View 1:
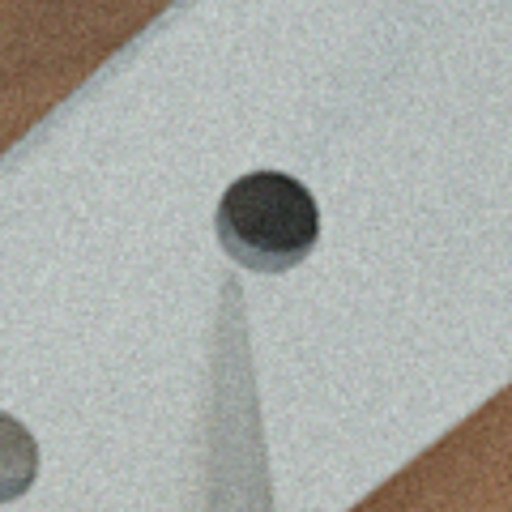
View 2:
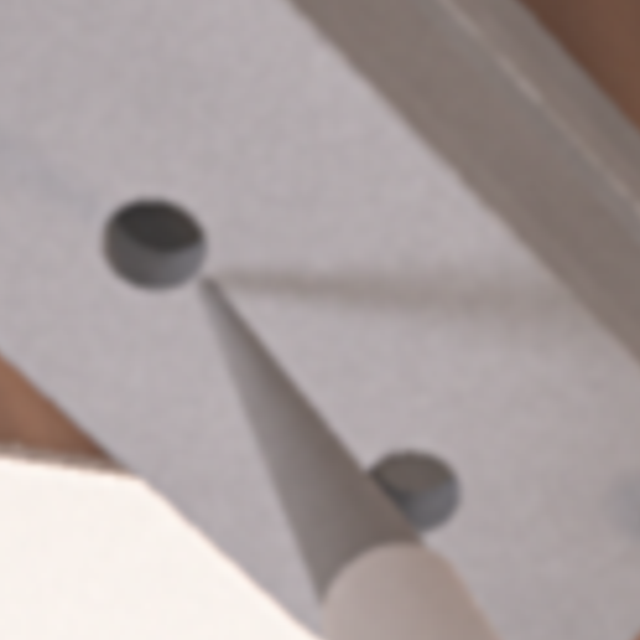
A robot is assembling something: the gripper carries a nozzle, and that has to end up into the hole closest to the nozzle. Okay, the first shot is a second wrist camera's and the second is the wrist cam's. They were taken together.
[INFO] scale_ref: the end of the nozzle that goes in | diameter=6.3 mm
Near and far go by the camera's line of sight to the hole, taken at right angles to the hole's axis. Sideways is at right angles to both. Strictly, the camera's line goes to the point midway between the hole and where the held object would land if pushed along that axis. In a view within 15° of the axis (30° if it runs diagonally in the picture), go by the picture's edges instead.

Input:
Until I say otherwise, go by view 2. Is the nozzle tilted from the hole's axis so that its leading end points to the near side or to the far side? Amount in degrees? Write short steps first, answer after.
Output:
Leading end at (204, 285)
30 mm back along its center line: (313, 472)
If it were straight, that would be at (138, 549)
The difference has a component of 97.6 px to the near side
At about 15.63 px/mm, that's 97.6 / 15.63 = 6.2 mm
Its back end leans asin(6.2 / 30) = 12° that way, so its leading end points to the far side
Answer: far side, 12 degrees
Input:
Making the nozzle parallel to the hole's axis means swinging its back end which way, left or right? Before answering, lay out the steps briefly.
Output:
Leading end at (204, 285)
30 mm back along its center line: (313, 472)
If it were straight, that would be at (138, 549)
The difference has a component of 148.0 px right
At about 18.77 px/mm, that's 148.0 / 18.77 = 7.9 mm
Its back end leans asin(7.9 / 30) = 15° that way, so its leading end points left
Answer: left
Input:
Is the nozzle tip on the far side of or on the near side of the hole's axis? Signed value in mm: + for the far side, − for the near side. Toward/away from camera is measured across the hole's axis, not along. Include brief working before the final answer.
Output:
View 2: leading end at (204, 285), hole at (154, 245)
View 1: leading end at (230, 276), hole at (267, 222)
Let g be the gap along the axis, d the offset away from view 2's camera, and s the offset to the right in view 2
s ≈ 3.7 mm
In view 2 it looks 1.6 mm out along the axis: 0.48 g + 0.88 d - 0.02 s = 1.6
In view 1 it looks -0.7 mm across the axis (right is positive): -0.99 d + 0.14 s = -0.7
Solving: g = 1.2 mm, d = 1.2 mm
Answer: 1.2
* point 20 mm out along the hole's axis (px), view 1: (230, 306)
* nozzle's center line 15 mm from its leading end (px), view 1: (236, 416)
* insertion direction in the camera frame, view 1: [0.11, -0.37, 0.92]
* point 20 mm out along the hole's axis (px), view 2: (106, 406)
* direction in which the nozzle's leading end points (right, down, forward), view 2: [-0.34, -0.30, 0.89]
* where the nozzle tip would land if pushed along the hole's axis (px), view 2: (207, 276)
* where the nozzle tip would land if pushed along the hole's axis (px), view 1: (233, 271)
